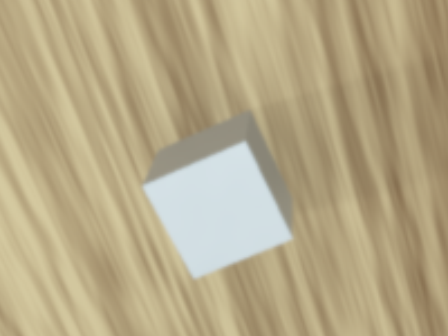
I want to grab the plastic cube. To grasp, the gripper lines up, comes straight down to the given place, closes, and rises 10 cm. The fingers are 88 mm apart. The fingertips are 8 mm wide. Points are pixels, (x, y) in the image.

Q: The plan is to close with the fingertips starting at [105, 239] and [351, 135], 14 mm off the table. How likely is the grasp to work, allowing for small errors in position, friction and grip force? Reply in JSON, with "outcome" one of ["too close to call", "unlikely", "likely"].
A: {"outcome": "likely"}
